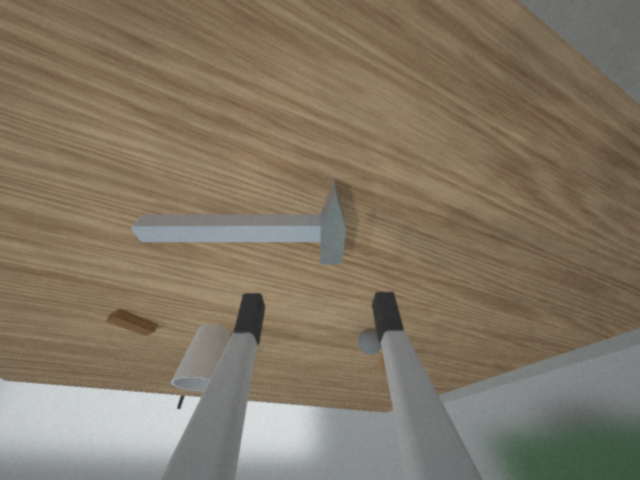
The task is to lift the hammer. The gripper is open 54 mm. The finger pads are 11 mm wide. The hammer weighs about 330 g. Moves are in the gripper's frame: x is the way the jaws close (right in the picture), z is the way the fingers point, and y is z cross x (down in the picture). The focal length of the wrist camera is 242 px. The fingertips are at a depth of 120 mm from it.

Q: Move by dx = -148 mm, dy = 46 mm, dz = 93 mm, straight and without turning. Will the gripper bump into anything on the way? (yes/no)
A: no

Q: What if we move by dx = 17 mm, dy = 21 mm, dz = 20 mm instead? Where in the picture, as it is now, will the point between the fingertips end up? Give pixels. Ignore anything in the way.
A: (346, 289)

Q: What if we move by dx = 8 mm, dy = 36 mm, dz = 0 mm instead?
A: (332, 331)

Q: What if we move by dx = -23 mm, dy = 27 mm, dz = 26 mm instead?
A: (283, 286)
